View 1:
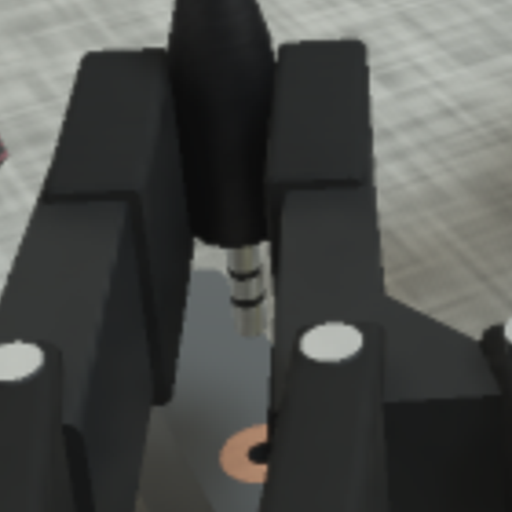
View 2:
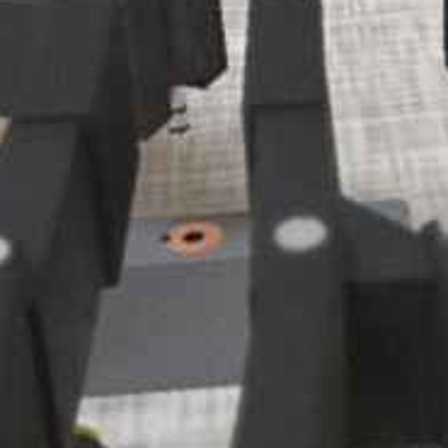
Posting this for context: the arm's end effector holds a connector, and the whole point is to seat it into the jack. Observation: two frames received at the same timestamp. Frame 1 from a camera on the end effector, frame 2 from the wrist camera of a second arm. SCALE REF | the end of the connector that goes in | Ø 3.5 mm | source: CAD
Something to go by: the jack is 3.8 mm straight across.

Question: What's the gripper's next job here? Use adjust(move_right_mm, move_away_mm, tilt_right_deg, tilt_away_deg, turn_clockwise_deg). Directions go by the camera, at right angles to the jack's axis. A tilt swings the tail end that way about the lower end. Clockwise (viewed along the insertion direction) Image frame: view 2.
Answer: adjust(0.0, 0.0, 0, 0, 0)
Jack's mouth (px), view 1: (264, 453)
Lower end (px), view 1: (251, 330)
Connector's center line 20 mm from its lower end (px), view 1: (233, 170)
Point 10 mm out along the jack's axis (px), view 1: (257, 380)
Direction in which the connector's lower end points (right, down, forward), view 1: [0.00, 0.88, 0.48]
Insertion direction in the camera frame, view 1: [0.00, 0.88, 0.47]
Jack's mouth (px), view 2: (193, 237)
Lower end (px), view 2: (182, 151)
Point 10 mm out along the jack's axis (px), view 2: (186, 186)
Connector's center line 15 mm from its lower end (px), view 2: (171, 69)
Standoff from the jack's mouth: 17 mm
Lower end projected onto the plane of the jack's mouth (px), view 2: (193, 237)
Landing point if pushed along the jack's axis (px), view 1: (264, 453)
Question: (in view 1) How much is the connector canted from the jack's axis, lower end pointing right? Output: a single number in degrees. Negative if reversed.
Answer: +0.2
